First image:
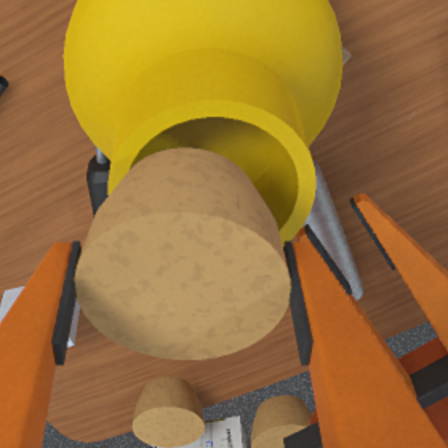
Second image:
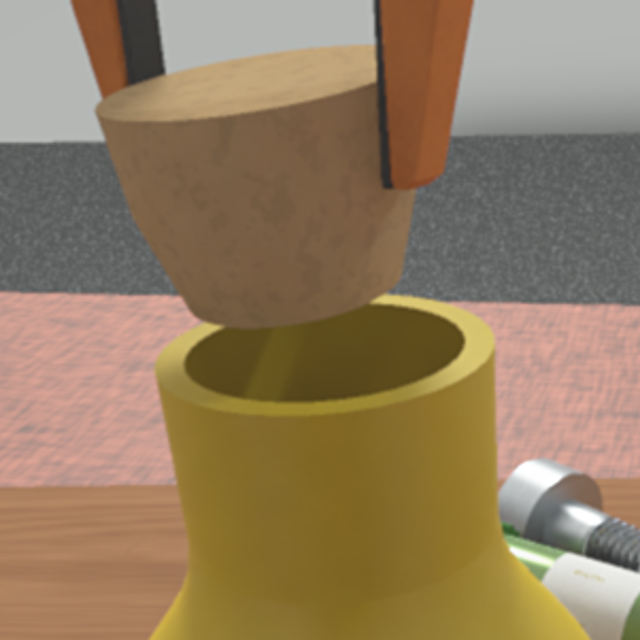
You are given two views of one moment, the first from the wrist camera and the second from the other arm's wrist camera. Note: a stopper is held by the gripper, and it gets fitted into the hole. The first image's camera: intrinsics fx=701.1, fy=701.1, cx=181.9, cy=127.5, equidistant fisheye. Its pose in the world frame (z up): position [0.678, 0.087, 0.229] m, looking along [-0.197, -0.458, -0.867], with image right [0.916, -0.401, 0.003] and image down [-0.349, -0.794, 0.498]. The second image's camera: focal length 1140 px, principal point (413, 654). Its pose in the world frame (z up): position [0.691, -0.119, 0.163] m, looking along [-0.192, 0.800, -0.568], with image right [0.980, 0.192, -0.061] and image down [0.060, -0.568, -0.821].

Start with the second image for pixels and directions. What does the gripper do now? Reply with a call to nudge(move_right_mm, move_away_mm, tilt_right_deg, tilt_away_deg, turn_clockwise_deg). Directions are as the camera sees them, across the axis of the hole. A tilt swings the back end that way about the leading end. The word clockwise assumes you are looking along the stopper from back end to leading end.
nudge(2.8, -4.7, 4, 1, 0)
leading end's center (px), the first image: (186, 204)
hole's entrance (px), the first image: (212, 192)
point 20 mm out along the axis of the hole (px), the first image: (216, 259)
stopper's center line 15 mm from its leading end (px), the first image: (183, 260)
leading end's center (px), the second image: (295, 286)
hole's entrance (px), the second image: (324, 347)
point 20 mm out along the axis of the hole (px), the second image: (305, 173)
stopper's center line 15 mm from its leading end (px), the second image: (269, 156)
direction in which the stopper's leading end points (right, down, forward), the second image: [0.13, 0.80, 0.59]
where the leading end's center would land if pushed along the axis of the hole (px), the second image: (301, 337)
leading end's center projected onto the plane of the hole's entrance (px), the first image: (186, 185)
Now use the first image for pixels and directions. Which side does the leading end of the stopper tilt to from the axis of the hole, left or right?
right
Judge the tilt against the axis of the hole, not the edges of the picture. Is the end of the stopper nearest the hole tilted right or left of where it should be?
right
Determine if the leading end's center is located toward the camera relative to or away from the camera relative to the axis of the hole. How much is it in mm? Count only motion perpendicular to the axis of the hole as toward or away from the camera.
toward, 1.9 mm
